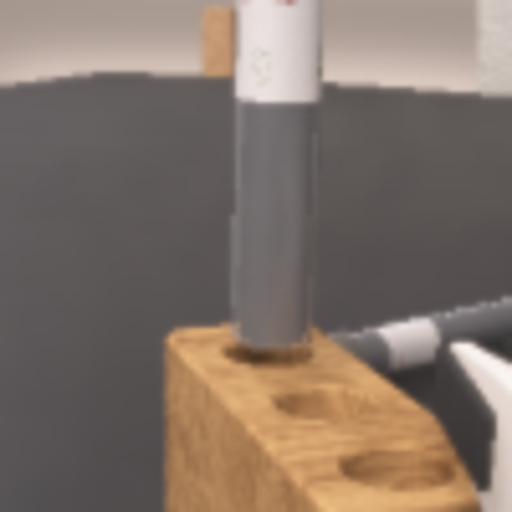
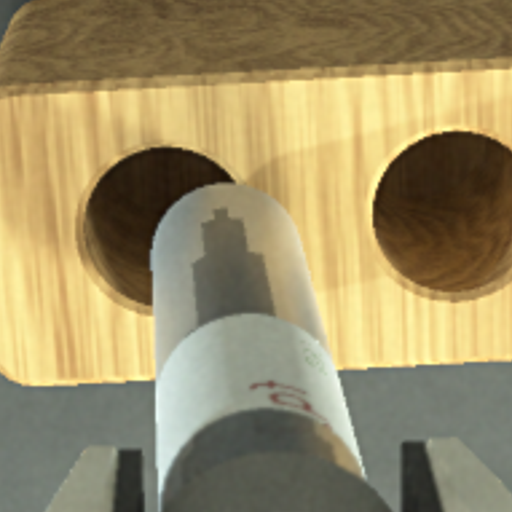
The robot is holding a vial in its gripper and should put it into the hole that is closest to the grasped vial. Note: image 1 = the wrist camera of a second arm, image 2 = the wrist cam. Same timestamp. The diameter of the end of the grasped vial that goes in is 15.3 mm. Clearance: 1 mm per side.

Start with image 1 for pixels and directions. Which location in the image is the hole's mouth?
(268, 351)
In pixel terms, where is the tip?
(271, 340)
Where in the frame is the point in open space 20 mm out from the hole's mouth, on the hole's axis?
(271, 251)
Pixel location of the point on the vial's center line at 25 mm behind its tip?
(275, 211)
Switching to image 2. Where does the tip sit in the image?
(226, 253)
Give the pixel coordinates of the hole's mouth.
(166, 230)
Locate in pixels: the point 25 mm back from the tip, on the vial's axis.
(237, 326)
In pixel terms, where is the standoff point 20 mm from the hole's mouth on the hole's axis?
(165, 284)
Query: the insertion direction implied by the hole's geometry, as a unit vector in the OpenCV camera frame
[-0.02, -0.31, 0.95]
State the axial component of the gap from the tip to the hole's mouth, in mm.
4
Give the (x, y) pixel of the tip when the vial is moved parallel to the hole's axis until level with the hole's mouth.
(225, 242)
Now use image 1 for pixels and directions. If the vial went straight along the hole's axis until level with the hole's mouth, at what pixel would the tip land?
(271, 361)
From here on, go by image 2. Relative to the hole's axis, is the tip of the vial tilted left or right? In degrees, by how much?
1° left
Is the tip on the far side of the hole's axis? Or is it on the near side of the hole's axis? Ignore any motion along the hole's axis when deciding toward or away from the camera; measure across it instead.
Far side
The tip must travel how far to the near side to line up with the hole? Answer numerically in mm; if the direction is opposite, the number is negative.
1
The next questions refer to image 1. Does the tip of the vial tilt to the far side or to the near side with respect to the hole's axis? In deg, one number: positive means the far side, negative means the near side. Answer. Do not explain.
1
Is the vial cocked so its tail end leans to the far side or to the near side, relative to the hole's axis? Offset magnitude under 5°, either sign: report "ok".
ok
